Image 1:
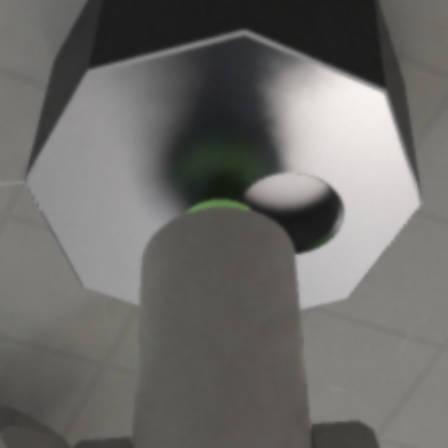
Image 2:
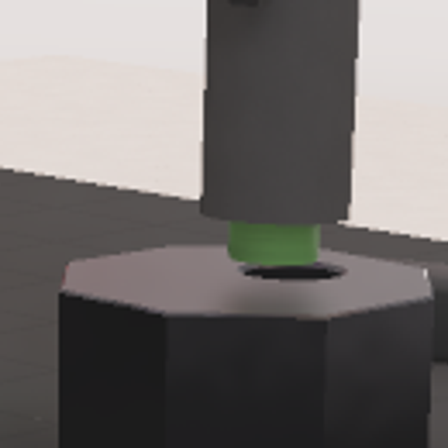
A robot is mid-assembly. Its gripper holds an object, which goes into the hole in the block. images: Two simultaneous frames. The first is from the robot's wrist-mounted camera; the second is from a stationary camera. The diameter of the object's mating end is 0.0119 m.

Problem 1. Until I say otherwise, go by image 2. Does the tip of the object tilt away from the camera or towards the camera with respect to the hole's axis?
towards

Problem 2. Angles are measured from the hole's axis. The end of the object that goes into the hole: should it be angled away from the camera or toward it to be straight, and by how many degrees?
Away from the camera, 3°

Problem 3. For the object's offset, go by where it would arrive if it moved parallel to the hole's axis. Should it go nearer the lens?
No

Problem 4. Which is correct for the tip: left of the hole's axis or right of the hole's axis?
left

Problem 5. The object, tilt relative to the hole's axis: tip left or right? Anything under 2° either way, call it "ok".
ok

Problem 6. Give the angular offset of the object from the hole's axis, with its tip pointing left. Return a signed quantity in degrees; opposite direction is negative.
+1
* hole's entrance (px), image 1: (289, 214)
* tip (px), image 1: (218, 232)
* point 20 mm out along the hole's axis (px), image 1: (291, 330)
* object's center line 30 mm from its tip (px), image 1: (222, 422)
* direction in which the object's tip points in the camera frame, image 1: [-0.13, -0.53, 0.84]
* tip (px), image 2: (273, 259)
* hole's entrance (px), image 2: (292, 270)
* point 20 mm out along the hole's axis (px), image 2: (296, 117)
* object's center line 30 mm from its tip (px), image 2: (282, 22)
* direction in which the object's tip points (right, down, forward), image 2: [-0.03, 0.94, 0.33]
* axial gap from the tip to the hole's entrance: 3 mm
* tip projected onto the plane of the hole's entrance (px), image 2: (272, 282)
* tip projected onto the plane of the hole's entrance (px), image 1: (219, 216)
